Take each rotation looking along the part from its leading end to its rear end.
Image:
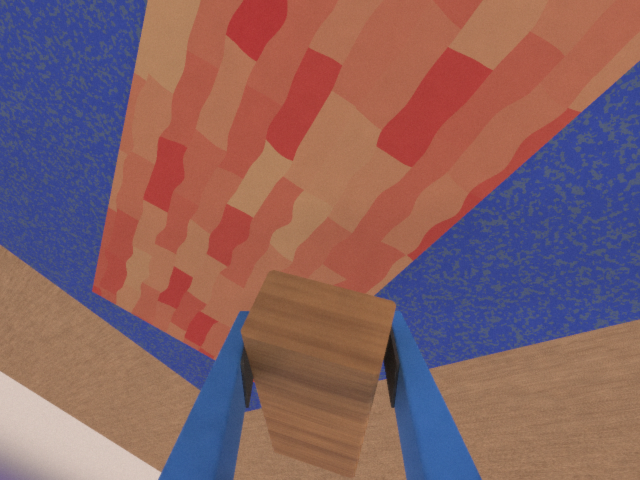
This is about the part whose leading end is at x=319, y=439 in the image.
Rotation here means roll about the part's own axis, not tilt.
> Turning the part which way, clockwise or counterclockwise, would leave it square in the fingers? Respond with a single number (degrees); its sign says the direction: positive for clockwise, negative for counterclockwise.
+17
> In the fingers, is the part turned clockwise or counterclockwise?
Counterclockwise
